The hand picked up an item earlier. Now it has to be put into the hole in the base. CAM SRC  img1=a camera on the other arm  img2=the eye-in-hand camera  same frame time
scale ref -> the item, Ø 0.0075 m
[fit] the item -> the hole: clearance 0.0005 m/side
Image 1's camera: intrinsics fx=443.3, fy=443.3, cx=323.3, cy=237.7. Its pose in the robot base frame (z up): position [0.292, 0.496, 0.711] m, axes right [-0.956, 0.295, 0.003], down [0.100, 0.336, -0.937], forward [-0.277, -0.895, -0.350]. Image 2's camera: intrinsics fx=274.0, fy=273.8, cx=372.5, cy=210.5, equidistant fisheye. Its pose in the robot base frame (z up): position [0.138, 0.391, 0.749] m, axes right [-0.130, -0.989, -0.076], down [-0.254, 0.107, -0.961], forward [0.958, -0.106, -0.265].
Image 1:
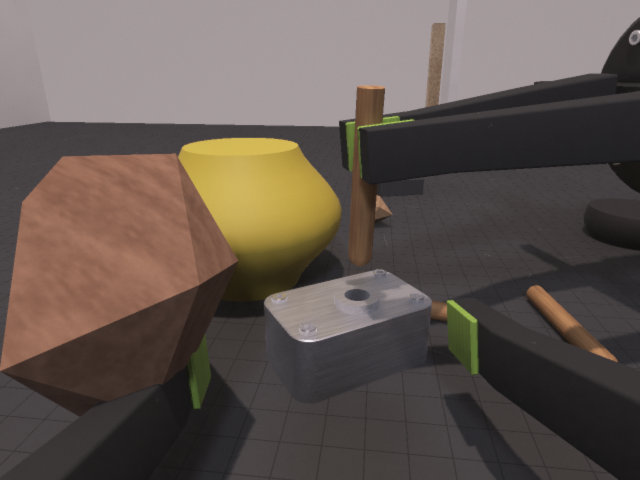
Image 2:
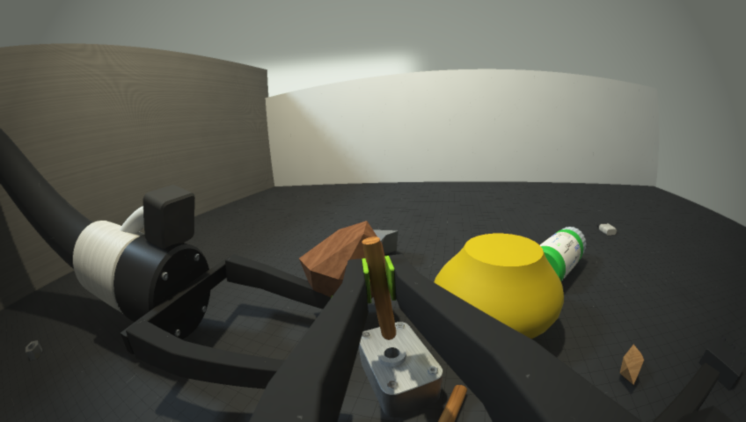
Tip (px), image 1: [359, 264]
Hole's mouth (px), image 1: [357, 294]
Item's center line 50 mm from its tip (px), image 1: [370, 103]
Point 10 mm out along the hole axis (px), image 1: [358, 267]
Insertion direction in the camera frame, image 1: [0.00, 0.94, 0.35]
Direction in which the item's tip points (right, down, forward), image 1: [-0.02, 0.90, 0.44]
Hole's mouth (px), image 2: [391, 352]
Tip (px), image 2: [389, 338]
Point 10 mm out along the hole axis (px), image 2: [391, 339]
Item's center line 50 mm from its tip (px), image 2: [372, 249]
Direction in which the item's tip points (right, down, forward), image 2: [0.17, 0.95, 0.27]
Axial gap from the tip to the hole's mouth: 11.2 mm
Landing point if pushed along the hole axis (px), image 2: [390, 353]
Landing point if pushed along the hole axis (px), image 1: [358, 295]

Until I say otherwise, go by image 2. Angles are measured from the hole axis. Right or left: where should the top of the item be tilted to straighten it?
right

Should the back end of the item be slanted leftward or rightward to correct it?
It should be slanted rightward.

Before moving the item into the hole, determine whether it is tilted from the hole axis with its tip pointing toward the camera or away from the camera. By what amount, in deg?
Away, 0.3°

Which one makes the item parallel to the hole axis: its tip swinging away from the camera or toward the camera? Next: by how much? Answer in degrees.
Toward, 0.3°

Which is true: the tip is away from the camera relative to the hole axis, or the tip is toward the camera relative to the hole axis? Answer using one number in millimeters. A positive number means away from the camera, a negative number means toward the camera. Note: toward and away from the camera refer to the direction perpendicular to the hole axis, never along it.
-0.3

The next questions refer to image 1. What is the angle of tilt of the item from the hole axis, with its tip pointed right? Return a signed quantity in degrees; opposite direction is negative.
-1.6

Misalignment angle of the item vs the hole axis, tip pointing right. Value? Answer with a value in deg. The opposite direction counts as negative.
-1.6
